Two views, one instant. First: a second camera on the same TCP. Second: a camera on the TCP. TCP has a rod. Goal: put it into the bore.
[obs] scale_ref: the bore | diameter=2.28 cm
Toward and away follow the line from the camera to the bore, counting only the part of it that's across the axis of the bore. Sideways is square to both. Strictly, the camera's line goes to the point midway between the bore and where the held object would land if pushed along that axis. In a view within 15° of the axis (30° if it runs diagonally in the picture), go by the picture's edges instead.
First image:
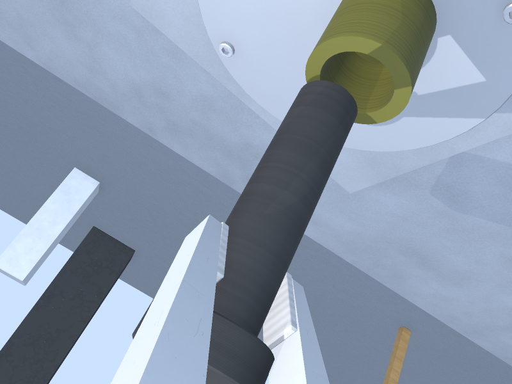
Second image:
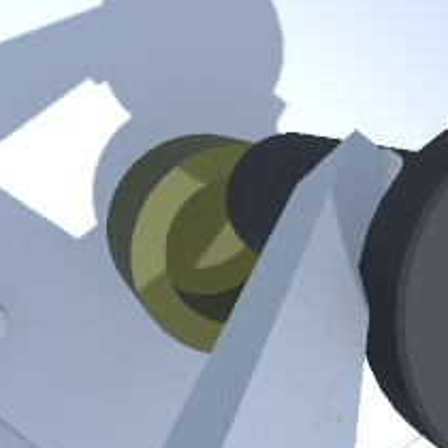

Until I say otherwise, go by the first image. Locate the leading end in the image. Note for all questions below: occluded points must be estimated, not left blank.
(329, 101)
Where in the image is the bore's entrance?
(356, 84)
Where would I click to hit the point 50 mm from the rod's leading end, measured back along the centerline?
(264, 228)
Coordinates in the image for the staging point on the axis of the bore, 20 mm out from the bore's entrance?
(333, 130)
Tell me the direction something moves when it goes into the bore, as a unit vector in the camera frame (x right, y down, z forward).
[0.41, -0.77, 0.49]
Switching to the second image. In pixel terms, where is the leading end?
(287, 195)
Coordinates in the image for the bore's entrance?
(241, 249)
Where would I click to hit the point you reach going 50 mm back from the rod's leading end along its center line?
(404, 238)
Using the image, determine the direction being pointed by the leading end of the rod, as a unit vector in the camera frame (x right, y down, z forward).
[-0.42, 0.00, 0.91]
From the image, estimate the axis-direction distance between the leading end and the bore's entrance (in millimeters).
1.9 mm
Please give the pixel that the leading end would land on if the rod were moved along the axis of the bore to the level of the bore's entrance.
(283, 194)
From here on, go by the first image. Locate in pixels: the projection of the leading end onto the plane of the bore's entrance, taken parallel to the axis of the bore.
(331, 97)
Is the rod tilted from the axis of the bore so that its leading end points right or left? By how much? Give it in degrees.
0°
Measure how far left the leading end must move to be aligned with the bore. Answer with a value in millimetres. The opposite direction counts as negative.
-5.0
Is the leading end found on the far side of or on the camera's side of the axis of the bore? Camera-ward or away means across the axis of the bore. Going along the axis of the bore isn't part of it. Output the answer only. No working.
far side
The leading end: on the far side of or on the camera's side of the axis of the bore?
far side
